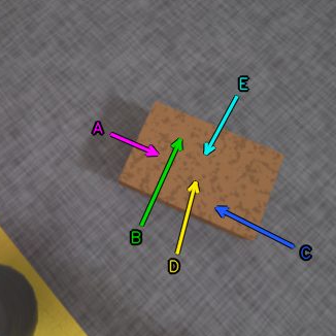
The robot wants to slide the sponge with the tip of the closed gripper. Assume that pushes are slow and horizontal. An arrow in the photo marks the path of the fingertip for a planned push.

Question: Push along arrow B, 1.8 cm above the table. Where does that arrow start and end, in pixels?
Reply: From (141, 224) to (179, 140)

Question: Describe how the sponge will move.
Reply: It slides, and turns clockwise by about 40° (seen from above).
